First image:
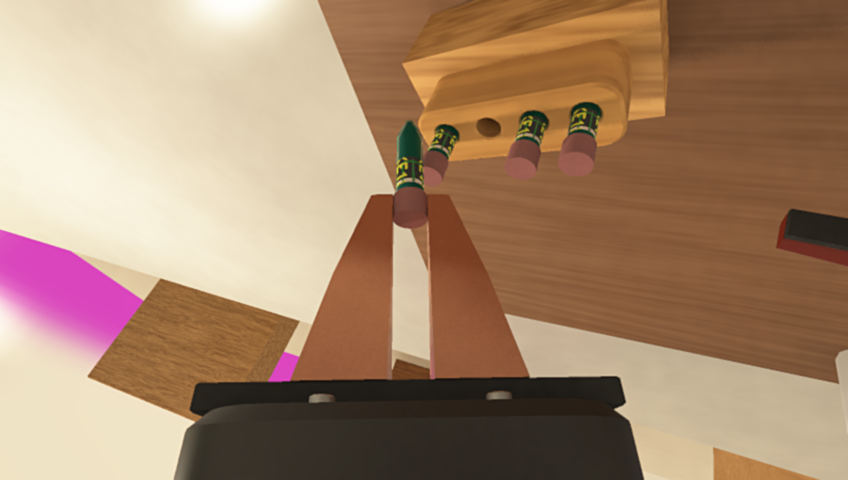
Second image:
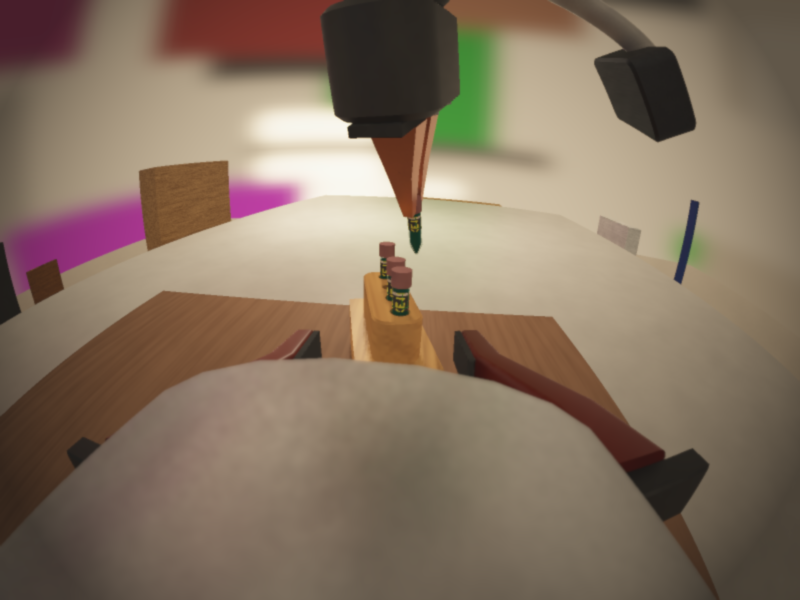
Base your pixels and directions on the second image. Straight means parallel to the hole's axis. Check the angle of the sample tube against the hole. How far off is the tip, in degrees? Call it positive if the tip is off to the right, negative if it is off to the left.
+6°
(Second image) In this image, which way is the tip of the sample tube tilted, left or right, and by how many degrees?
Right, 6 degrees
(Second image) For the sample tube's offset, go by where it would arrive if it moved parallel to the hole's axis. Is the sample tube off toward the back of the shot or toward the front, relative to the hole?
Toward the back
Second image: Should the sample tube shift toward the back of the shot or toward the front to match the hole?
Toward the front
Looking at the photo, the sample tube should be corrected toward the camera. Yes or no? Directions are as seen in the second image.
Yes
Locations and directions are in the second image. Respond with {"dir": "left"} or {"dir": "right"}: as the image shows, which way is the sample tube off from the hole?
{"dir": "right"}
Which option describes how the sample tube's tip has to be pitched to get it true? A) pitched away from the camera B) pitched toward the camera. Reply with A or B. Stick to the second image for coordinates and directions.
B
